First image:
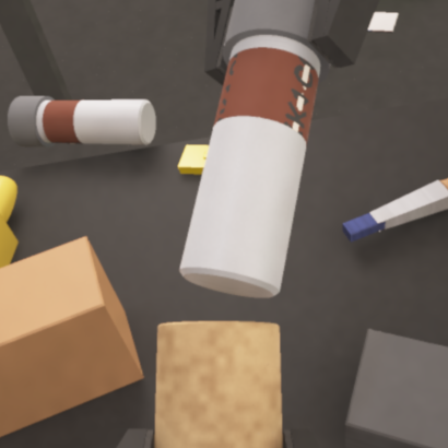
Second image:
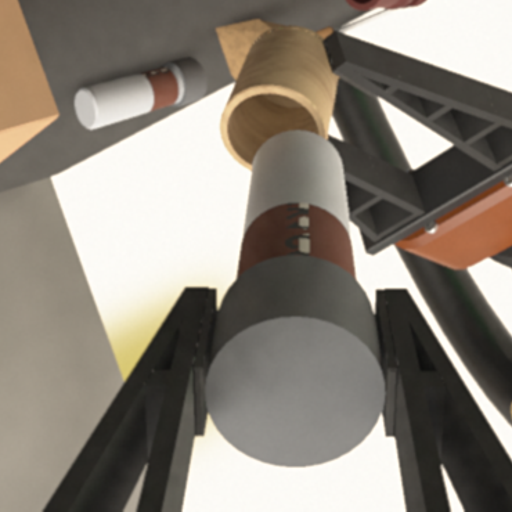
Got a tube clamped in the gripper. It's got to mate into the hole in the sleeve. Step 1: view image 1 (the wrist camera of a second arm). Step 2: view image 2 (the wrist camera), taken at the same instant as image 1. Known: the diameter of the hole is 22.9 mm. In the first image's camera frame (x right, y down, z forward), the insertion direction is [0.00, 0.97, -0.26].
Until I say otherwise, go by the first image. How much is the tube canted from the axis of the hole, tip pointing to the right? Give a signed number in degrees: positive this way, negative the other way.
-12.1

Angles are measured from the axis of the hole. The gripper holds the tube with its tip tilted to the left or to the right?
The tip is tilted to the left.

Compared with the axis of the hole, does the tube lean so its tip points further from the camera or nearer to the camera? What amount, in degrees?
Nearer, 2.5 deg

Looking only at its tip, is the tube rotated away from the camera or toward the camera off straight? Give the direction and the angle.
Toward the camera, 2.5°

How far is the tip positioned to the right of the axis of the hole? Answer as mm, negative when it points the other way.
2.1

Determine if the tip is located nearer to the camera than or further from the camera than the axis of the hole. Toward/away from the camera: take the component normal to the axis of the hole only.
Nearer

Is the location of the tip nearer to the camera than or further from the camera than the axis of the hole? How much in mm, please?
Nearer, 8.3 mm
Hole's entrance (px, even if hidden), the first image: (218, 325)
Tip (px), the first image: (228, 286)
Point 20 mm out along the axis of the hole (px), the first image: (218, 236)
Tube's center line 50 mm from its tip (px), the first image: (271, 80)
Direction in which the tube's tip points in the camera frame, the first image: [-0.21, 0.93, -0.29]
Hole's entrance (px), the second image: (272, 133)
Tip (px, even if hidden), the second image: (297, 170)
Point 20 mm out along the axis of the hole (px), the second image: (257, 184)
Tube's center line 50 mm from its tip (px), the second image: (296, 305)
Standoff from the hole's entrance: 7.6 mm
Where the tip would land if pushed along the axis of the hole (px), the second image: (301, 152)
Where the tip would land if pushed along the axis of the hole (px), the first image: (228, 322)

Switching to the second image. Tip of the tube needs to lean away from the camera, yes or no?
No
